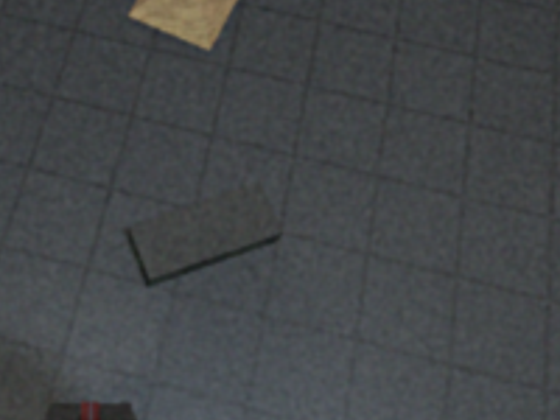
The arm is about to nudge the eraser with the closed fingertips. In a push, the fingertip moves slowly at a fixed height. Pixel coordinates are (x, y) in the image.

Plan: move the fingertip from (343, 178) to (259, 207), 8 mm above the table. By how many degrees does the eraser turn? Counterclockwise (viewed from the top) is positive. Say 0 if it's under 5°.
0
